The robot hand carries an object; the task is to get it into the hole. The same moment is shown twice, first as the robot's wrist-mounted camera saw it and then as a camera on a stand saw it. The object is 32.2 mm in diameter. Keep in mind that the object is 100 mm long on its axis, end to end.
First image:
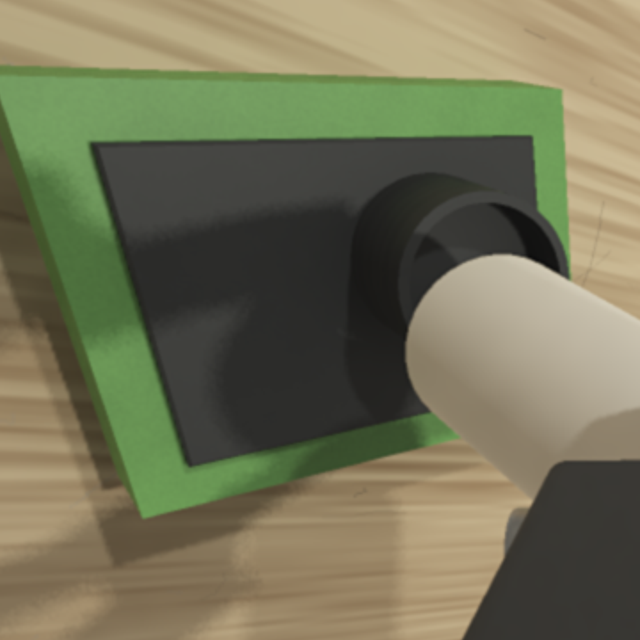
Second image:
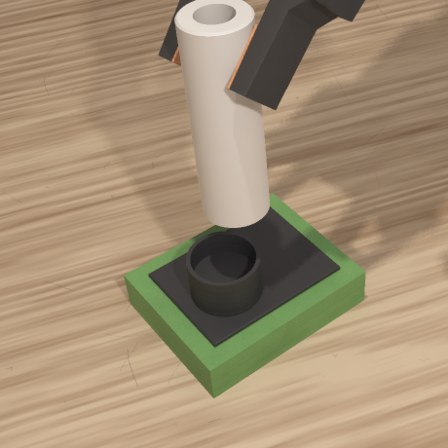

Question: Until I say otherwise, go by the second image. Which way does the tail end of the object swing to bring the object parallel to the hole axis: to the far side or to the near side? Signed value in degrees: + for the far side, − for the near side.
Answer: -3.5
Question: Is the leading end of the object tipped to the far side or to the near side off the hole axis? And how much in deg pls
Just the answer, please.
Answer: 3.5 degrees to the near side
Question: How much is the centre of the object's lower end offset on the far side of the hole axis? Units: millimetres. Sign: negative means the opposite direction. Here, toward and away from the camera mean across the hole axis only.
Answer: 9.0
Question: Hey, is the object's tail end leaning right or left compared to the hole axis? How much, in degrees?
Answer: 1.3 degrees left
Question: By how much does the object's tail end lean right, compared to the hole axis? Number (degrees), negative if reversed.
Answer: -1.3
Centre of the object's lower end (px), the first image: [498, 346]
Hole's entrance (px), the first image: [490, 286]
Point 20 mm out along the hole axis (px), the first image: [541, 311]
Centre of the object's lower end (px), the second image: [236, 205]
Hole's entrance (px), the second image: [223, 257]
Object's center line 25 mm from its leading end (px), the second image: [231, 163]
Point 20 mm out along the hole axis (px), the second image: [220, 228]
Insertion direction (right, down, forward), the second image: [0.03, 0.71, 0.71]
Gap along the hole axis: 25.7 mm
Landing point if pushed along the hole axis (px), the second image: [239, 242]
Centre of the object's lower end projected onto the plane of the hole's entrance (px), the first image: [433, 309]
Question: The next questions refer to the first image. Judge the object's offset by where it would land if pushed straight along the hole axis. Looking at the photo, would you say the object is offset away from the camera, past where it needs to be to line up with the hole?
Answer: No
